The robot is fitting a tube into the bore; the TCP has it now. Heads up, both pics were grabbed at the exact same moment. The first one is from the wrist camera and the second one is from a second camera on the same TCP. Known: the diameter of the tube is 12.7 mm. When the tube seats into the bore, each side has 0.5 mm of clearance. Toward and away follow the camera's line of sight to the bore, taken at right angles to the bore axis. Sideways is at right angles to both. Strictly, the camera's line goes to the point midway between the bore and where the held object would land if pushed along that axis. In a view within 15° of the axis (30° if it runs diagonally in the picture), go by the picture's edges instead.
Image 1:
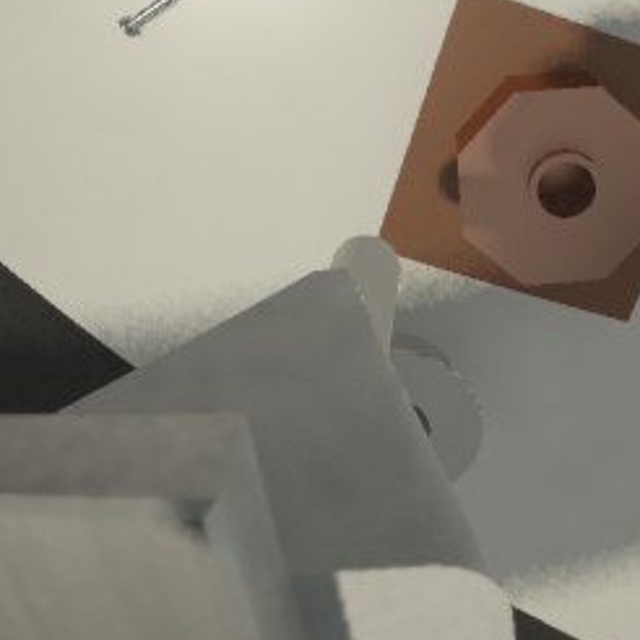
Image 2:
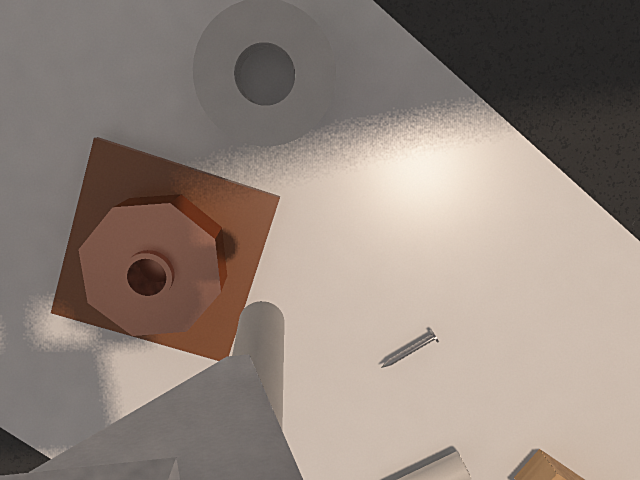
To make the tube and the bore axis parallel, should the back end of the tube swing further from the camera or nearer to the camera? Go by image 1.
Further

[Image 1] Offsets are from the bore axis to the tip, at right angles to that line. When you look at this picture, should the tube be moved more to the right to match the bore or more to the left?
right

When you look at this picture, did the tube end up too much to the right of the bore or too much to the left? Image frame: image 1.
left
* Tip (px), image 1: [365, 267]
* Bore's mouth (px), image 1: [566, 190]
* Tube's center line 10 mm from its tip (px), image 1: [361, 286]
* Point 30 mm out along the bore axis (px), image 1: [586, 236]
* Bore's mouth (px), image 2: [146, 277]
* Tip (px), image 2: [261, 322]
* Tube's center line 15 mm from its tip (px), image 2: [259, 347]
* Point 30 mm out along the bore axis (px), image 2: [121, 306]
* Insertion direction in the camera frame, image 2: [-0.05, -0.23, 0.97]
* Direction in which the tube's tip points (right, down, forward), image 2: [-0.05, -0.30, 0.95]
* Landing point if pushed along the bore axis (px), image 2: [268, 275]
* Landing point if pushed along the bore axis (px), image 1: [381, 192]
